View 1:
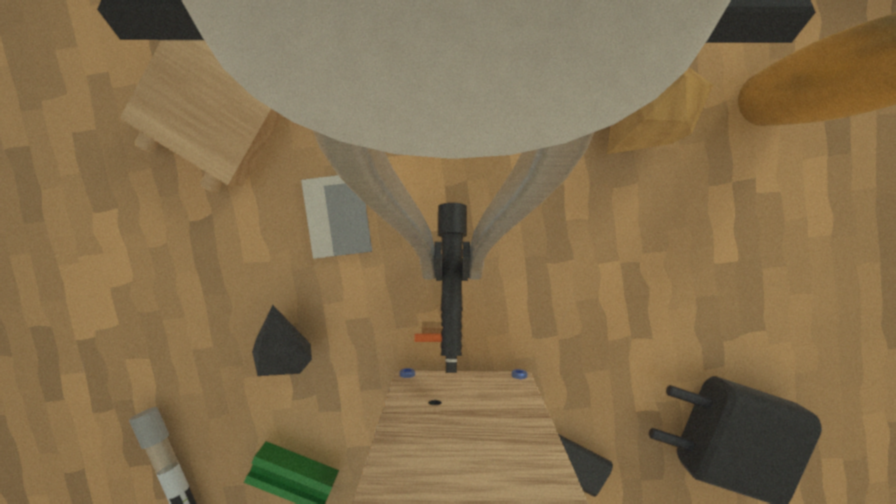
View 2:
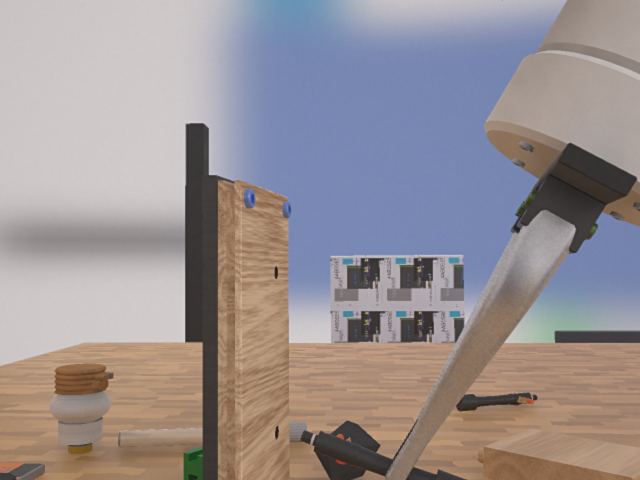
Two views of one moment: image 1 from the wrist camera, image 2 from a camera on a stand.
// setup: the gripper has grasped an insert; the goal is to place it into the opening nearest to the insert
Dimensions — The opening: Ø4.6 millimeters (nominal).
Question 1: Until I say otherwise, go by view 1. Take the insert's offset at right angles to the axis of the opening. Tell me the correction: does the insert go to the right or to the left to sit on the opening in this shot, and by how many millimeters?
To the left, 5.5 millimeters
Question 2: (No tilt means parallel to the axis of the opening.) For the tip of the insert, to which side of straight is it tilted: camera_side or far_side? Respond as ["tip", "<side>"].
["tip", "camera_side"]
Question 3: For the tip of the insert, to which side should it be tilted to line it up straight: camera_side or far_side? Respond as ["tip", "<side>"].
["tip", "far_side"]
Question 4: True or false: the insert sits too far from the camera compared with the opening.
False
